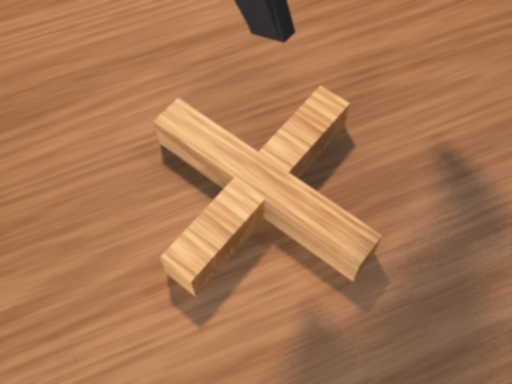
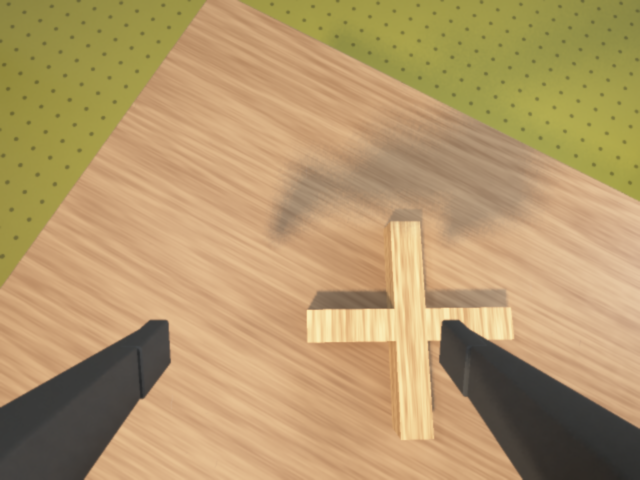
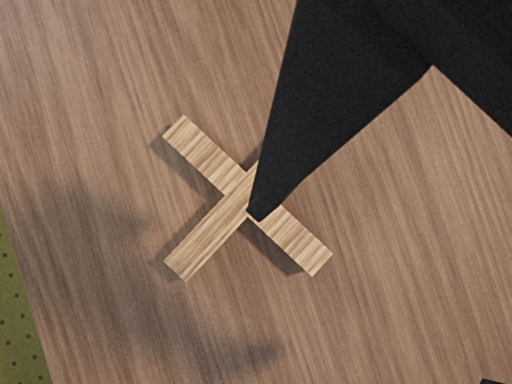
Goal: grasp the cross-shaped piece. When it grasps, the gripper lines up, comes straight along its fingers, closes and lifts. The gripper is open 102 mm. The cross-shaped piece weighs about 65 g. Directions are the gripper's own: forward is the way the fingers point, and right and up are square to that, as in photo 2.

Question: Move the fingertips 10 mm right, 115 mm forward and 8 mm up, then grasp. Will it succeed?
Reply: No.

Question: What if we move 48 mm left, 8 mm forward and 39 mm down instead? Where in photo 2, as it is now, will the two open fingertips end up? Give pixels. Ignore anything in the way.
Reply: (63, 424) and (313, 422)

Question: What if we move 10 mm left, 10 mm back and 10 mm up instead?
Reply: (127, 327) and (423, 326)

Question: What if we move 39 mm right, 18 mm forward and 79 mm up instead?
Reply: (276, 130) and (531, 135)

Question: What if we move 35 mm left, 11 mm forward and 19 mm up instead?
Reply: (88, 284) and (346, 284)

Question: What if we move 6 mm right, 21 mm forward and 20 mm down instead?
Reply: (203, 363) and (432, 362)

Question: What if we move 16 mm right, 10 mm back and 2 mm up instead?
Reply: (207, 348) and (495, 347)

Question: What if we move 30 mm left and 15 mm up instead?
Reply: (83, 303) and (362, 304)

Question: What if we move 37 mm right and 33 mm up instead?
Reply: (267, 255) and (542, 256)
